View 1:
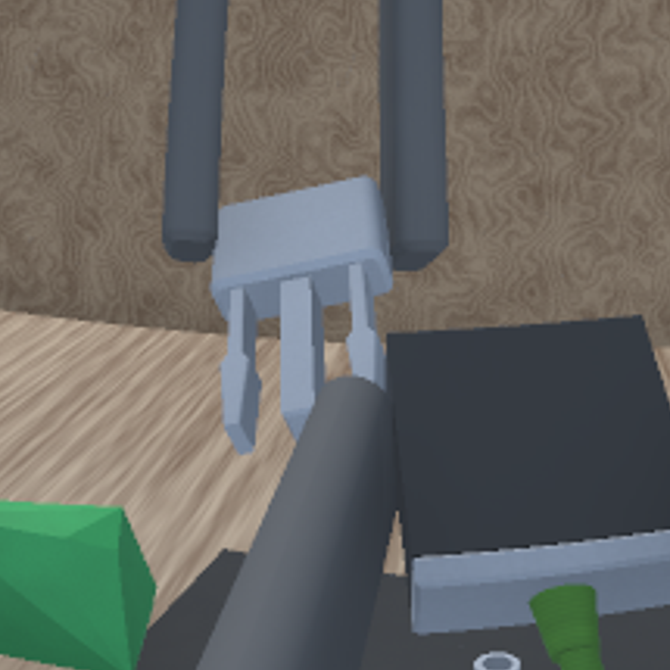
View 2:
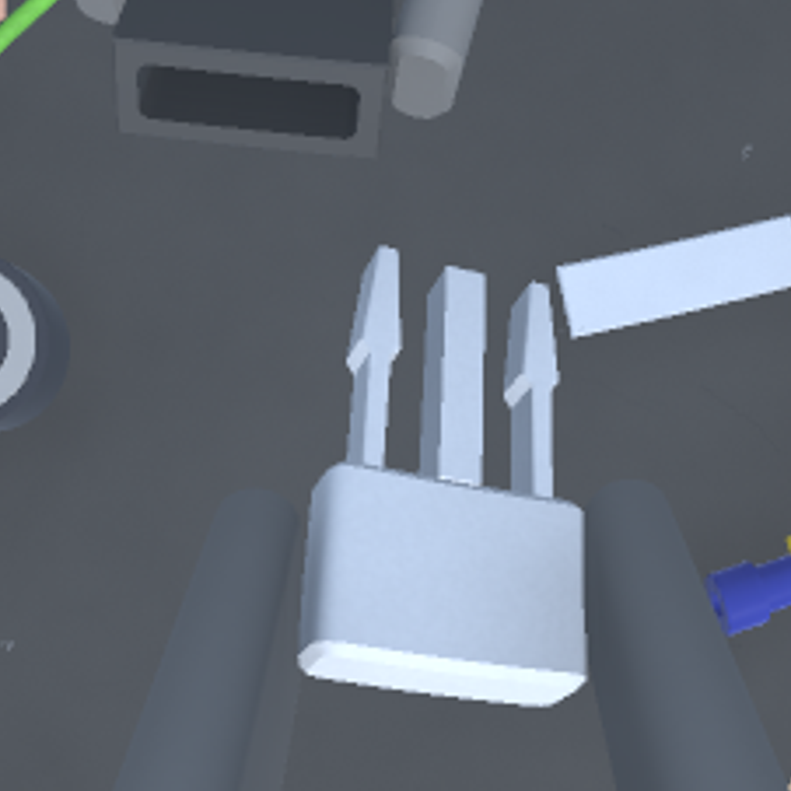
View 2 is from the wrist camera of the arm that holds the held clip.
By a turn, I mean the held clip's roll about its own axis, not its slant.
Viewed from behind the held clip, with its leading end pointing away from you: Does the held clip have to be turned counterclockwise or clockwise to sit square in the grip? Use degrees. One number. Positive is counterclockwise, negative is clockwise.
21.1
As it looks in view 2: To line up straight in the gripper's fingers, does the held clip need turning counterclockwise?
Yes
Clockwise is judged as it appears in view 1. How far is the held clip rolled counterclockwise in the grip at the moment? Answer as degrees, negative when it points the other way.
21.1
